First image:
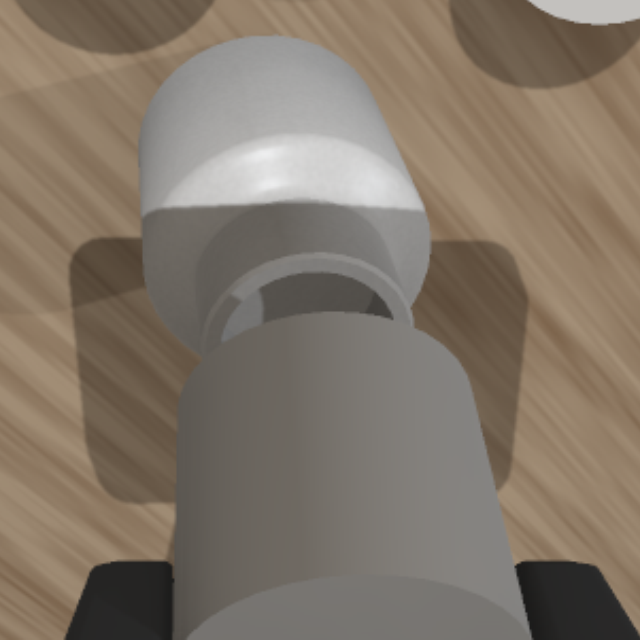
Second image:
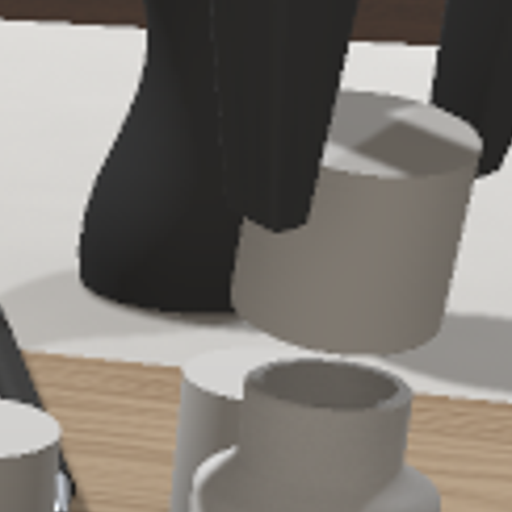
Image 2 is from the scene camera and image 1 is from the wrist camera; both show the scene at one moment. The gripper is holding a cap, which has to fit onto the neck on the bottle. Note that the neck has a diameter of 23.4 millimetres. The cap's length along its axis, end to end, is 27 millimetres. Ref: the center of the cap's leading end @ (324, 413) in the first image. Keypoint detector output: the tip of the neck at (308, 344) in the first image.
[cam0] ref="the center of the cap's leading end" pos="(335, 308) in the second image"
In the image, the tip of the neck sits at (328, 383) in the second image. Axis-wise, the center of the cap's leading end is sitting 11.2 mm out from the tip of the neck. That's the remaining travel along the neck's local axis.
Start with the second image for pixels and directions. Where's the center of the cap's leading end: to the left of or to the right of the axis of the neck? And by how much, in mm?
Left, 0.3 mm
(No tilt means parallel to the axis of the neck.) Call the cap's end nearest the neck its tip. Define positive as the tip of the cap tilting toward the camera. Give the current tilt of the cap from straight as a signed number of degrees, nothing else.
-9
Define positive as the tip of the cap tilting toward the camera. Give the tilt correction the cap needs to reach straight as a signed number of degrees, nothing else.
9
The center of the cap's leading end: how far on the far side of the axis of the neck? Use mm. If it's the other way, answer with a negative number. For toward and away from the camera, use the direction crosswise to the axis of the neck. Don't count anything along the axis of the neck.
0.1
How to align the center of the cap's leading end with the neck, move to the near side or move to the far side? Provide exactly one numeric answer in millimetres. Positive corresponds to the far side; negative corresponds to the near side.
-0.1
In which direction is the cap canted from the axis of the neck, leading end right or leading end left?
Left
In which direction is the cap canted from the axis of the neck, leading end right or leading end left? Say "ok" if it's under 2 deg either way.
Left
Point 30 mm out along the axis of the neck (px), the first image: (361, 564)
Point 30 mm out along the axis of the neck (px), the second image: (353, 179)
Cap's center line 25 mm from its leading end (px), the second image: (367, 145)
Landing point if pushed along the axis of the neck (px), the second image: (326, 382)
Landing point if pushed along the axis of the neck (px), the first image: (307, 342)
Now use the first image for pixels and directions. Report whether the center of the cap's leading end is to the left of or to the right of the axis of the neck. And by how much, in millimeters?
Left, 0.1 mm
